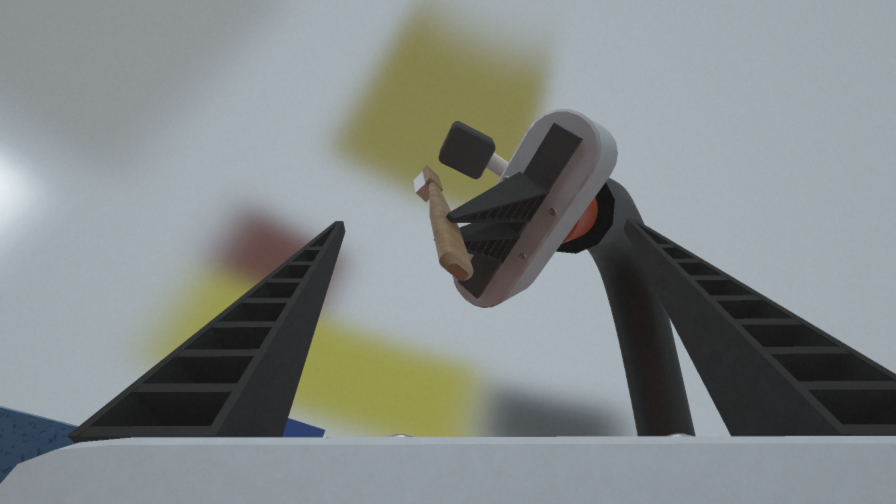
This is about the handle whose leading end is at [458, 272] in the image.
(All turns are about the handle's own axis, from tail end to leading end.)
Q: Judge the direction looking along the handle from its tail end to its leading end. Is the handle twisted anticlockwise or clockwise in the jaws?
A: Anticlockwise
